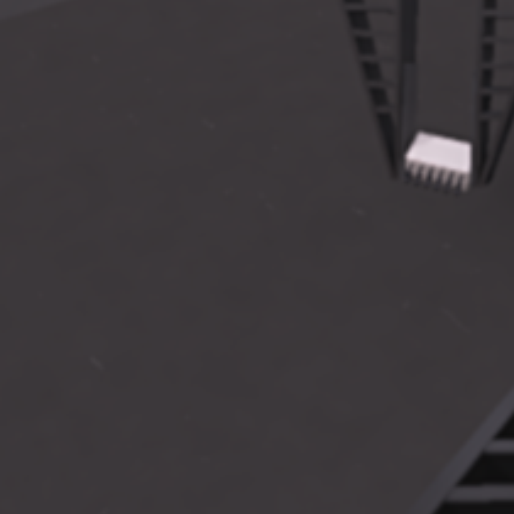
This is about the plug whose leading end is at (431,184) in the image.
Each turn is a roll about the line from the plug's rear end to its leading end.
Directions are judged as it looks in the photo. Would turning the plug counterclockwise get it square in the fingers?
Yes
